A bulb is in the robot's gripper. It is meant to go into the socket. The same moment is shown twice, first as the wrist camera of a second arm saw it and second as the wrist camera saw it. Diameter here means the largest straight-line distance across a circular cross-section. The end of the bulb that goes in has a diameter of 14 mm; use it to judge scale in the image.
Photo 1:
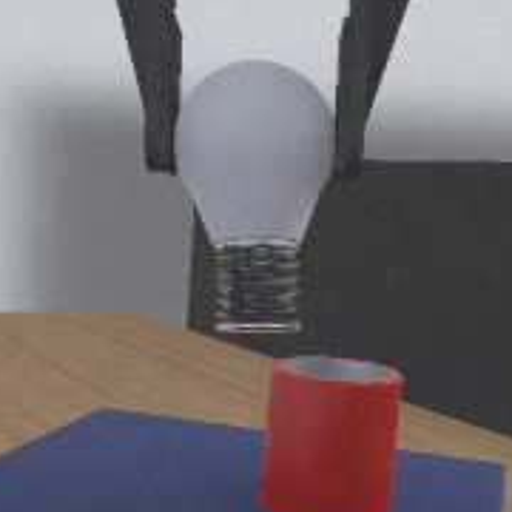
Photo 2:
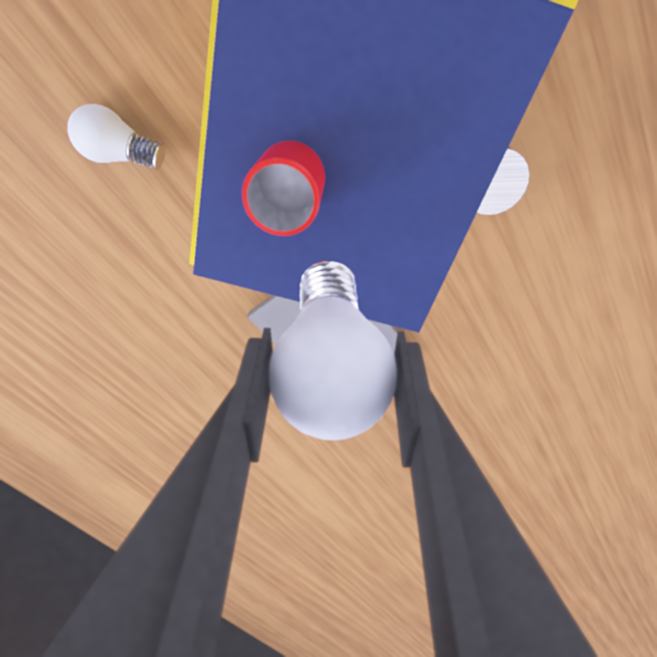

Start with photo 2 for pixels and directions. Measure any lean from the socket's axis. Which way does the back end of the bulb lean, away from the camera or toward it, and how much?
Away from the camera, 9.1 degrees.
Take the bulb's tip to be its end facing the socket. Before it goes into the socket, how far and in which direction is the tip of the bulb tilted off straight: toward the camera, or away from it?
9.1° toward the camera
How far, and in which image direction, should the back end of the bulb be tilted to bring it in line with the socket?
7.8° to the left
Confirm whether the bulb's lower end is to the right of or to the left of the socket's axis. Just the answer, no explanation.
right
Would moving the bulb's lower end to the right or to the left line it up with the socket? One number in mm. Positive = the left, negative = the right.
+15.9
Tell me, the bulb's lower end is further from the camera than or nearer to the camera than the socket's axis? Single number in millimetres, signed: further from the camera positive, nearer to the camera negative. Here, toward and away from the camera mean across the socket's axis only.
+16.8
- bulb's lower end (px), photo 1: (258, 331)
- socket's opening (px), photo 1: (336, 368)
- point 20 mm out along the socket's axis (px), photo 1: (348, 222)
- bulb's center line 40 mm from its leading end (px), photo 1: (253, 82)
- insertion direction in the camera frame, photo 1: [-0.06, 0.99, 0.15]
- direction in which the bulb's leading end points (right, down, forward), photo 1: [0.02, 1.00, -0.05]
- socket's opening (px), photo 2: (280, 199)
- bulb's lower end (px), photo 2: (327, 281)
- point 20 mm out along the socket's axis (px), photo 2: (265, 231)
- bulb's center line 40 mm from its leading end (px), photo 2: (335, 415)
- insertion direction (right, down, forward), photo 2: [0.05, -0.56, 0.83]
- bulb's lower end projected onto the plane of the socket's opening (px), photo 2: (327, 279)
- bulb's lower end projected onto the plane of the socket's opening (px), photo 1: (257, 340)
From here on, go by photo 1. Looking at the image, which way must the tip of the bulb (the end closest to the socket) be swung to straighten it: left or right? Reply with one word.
left
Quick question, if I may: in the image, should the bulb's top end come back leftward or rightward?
It should come back 5.5° rightward.
